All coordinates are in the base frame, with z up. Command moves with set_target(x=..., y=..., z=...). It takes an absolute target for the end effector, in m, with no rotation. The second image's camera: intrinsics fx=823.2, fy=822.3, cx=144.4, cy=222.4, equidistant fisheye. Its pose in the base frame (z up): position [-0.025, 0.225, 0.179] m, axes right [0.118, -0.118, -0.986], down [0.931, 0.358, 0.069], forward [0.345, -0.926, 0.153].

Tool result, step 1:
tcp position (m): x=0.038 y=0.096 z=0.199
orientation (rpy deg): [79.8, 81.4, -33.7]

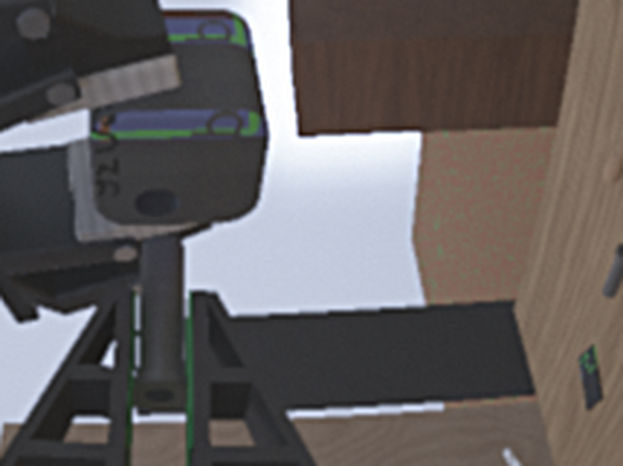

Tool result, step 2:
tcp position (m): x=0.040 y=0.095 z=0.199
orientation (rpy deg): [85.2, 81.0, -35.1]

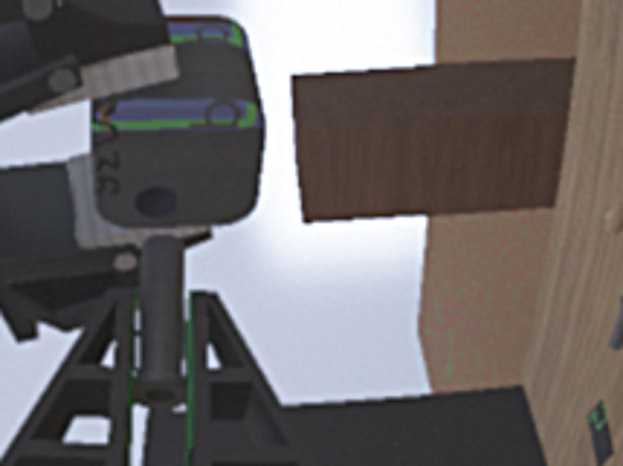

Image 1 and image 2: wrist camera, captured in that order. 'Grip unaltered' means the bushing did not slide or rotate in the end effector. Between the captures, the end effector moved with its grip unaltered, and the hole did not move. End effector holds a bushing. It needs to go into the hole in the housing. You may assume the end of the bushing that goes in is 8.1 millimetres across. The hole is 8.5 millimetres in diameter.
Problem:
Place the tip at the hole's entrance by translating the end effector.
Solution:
set_target(x=0.032, y=0.093, z=0.200)
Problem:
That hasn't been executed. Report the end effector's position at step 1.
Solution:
x=0.038 y=0.096 z=0.199
